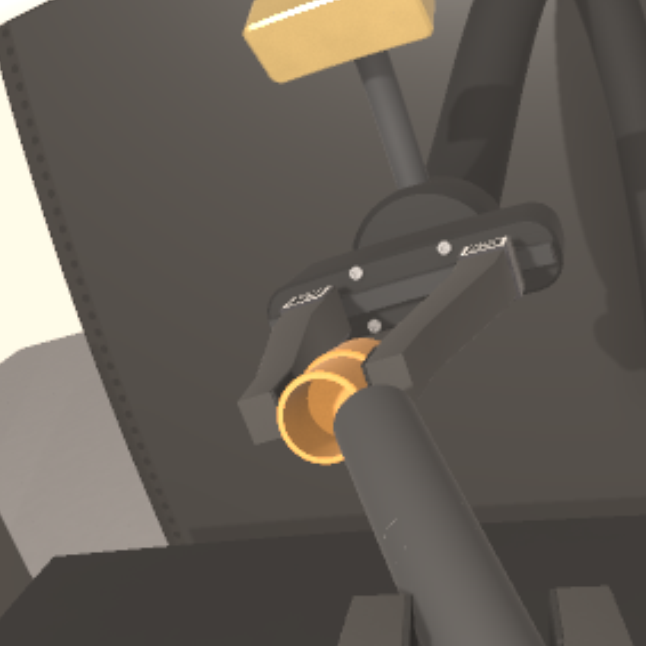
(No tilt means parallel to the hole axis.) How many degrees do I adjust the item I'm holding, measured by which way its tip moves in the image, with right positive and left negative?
27°
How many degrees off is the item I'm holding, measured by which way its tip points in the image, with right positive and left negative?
-27°
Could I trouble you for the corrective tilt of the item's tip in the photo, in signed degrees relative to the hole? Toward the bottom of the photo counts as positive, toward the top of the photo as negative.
+21°
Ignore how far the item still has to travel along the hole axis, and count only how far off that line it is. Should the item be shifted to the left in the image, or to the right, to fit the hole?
It should be shifted to the left.
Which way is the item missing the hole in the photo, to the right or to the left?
It's missing it to the right.
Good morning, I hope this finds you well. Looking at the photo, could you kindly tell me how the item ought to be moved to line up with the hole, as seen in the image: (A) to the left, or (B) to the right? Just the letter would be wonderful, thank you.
A
